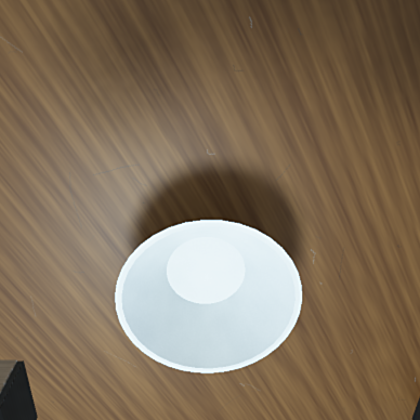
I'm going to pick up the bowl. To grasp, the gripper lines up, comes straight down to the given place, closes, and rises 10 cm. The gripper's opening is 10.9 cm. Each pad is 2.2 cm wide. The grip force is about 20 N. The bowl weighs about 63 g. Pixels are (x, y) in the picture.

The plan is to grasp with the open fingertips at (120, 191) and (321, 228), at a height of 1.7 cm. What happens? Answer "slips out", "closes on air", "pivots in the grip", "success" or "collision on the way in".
slips out
